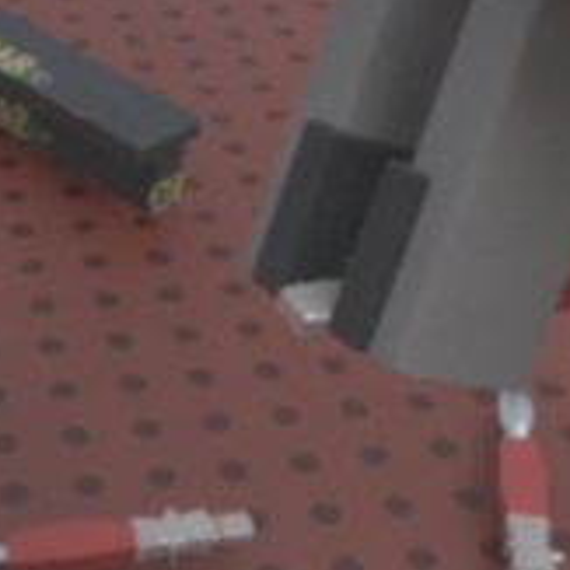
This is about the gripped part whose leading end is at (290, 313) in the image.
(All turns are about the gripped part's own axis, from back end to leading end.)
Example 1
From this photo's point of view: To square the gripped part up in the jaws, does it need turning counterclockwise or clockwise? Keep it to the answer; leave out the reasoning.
counterclockwise

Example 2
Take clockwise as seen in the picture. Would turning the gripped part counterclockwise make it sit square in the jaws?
yes

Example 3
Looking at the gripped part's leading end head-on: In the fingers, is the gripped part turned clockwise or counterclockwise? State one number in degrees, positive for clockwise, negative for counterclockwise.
12.5
